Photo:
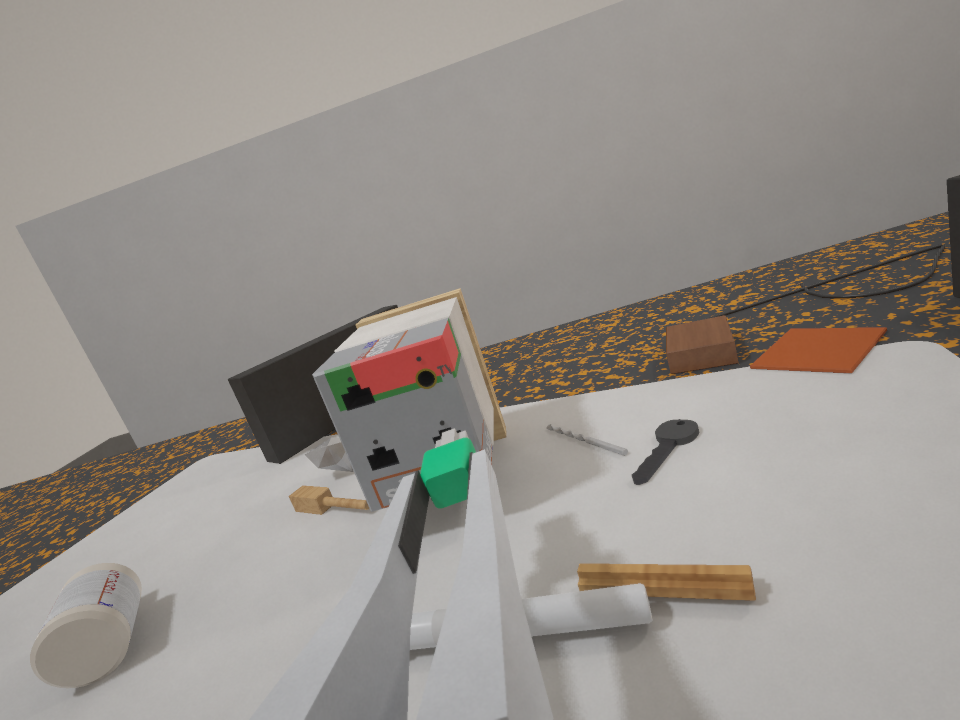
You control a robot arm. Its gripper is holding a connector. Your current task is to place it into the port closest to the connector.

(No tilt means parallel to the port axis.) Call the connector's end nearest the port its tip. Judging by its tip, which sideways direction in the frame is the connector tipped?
Left
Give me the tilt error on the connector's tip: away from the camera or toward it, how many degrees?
Away from the camera, 3°
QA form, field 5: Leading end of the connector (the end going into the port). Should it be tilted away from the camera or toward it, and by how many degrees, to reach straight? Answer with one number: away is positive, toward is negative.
-3°
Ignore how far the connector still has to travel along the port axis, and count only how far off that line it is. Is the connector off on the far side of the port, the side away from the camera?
No
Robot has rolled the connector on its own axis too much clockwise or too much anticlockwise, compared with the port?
anticlockwise
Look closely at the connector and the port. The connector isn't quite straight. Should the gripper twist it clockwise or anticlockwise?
clockwise
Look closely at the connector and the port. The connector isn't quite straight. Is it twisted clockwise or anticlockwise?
anticlockwise
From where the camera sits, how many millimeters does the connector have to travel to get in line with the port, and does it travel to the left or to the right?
2.1 mm, to the left
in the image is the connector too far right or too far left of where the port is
too far right
